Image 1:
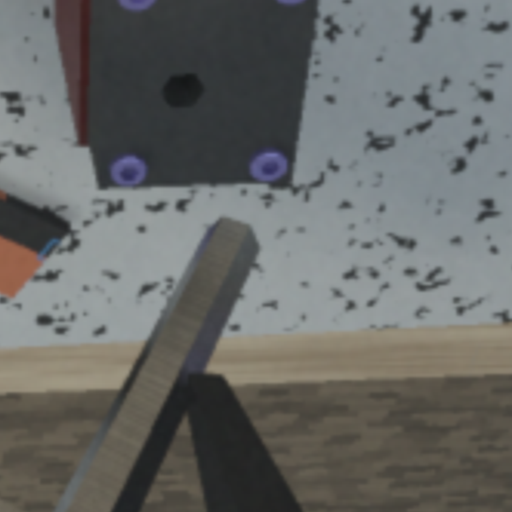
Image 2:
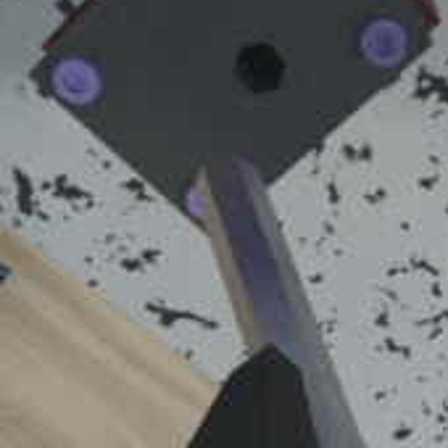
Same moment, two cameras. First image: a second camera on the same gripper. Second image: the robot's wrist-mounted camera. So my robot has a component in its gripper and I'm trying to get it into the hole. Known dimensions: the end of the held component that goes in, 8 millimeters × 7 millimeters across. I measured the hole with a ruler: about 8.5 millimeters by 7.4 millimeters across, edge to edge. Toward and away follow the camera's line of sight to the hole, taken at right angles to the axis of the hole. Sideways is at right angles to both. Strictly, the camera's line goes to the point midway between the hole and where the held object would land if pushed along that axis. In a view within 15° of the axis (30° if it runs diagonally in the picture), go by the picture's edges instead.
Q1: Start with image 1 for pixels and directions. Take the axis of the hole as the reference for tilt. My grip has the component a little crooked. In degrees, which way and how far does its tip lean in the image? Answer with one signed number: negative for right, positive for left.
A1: -29°

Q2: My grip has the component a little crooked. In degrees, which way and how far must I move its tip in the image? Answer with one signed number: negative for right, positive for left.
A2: 29°

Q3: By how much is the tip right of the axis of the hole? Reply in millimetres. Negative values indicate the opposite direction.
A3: -0.3

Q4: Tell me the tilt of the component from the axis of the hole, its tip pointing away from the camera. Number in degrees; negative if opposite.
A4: +14

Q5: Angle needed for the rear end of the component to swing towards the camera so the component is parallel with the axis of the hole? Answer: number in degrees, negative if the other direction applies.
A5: -14

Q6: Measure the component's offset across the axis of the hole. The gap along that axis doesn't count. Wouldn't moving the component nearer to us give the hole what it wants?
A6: No
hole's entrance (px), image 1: (182, 90)
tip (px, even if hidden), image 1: (234, 236)
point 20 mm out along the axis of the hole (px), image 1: (209, 161)
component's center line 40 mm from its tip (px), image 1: (132, 441)
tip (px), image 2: (225, 176)
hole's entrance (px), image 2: (259, 68)
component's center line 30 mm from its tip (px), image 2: (301, 389)
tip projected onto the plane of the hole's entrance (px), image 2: (256, 79)
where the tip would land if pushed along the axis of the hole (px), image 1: (178, 84)
